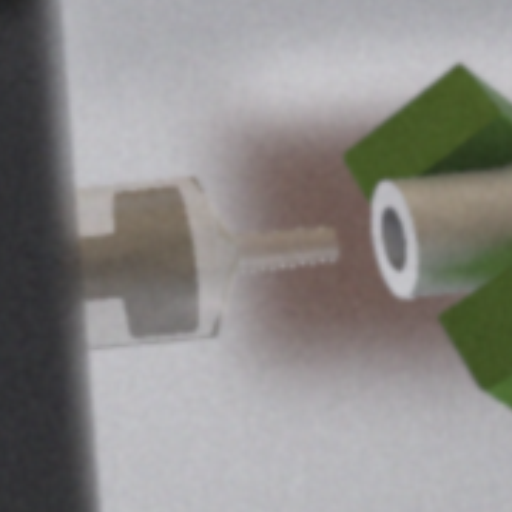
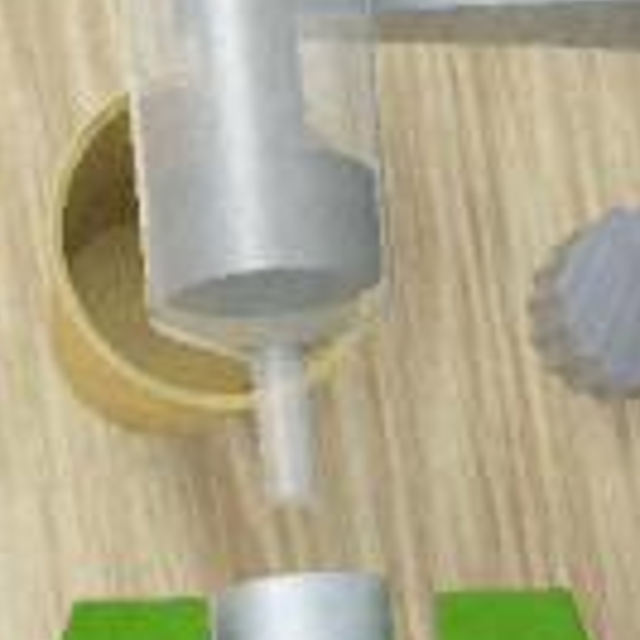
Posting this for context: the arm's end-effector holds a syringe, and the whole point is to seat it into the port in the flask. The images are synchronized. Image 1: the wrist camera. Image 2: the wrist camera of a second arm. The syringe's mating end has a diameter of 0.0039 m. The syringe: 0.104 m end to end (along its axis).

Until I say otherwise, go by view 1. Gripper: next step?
It's lined up and straight, so slide it straight in.

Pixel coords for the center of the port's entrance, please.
[393, 238]

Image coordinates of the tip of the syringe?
[333, 243]

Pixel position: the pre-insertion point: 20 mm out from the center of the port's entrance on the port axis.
[184, 260]

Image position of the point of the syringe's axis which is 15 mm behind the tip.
[177, 259]

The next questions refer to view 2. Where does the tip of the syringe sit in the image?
[292, 501]

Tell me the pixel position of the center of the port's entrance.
[300, 589]

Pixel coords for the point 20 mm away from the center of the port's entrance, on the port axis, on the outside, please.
[271, 282]

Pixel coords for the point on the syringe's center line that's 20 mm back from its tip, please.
[263, 196]

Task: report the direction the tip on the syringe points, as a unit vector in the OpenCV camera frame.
[0.09, 0.99, -0.10]

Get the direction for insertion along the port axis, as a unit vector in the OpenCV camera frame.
[0.09, 0.99, -0.10]

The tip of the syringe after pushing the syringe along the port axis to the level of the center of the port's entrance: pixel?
[301, 590]

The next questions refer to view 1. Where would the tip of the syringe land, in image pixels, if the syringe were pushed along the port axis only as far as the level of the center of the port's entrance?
[394, 237]
